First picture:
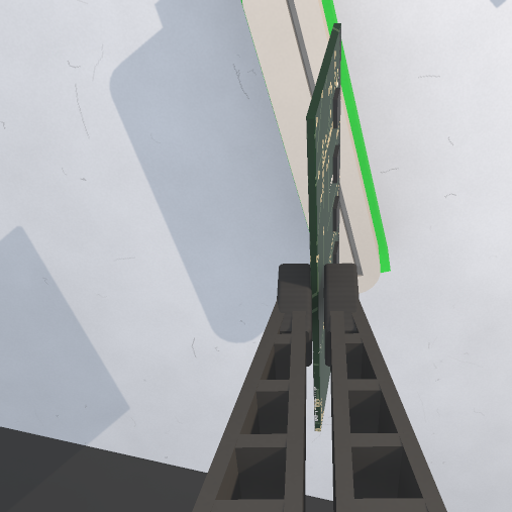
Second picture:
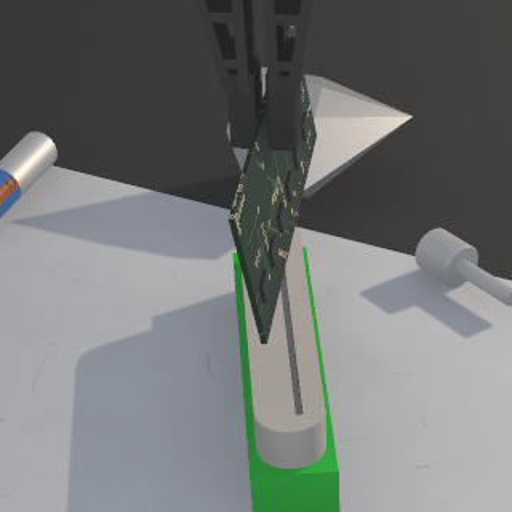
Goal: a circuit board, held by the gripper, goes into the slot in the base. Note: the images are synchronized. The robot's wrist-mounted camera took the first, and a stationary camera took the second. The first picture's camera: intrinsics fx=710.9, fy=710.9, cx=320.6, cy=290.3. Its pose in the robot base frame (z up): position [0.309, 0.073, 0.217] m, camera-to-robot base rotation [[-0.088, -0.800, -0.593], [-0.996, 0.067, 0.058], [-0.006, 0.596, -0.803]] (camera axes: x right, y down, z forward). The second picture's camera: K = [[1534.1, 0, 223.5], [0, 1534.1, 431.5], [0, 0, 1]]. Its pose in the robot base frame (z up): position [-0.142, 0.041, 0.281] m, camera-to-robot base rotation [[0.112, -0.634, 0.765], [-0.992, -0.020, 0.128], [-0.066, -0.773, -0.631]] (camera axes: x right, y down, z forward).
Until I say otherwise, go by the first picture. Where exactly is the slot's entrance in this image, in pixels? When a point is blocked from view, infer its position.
x=328, y=150
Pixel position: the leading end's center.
x=336, y=197
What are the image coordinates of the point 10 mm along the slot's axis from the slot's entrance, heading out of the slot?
x=328, y=166
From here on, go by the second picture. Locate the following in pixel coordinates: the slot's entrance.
x=287, y=316
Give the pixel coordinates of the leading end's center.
x=291, y=232
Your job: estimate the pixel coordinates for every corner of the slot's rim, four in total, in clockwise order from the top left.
x=274, y=235, x=280, y=234, x=302, y=410, x=295, y=410
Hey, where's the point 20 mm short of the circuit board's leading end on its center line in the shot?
x=277, y=173
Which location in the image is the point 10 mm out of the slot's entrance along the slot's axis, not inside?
x=286, y=287
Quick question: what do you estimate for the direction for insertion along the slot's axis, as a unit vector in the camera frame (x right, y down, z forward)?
[0.07, 0.77, 0.63]
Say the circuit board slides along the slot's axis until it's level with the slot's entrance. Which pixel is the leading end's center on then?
x=294, y=316
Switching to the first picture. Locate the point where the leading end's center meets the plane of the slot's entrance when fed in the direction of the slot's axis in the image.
x=335, y=150
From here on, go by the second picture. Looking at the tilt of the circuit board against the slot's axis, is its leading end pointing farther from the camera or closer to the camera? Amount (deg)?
5.0 deg farther
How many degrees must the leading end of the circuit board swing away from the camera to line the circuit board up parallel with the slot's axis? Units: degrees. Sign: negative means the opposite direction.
-5.0
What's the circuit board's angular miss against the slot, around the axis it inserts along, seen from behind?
13.5 degrees clockwise
